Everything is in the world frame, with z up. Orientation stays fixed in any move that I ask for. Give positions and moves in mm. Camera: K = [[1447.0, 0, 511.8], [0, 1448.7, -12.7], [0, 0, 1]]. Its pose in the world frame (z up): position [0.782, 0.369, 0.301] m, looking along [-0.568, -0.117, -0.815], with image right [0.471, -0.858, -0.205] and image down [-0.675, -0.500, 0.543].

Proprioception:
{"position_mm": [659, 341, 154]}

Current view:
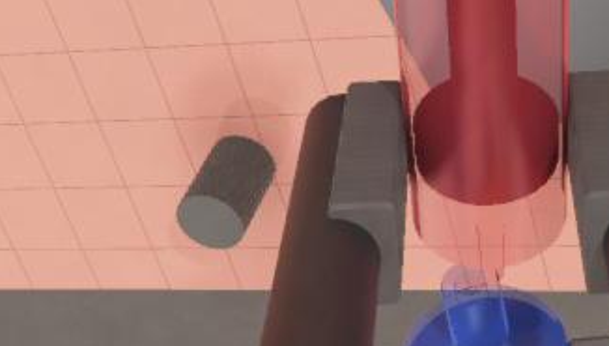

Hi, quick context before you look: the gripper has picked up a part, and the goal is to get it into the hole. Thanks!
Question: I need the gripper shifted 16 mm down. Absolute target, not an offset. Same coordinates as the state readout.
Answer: [659, 341, 138]
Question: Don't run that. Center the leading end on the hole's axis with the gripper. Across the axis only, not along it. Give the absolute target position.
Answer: [657, 345, 152]
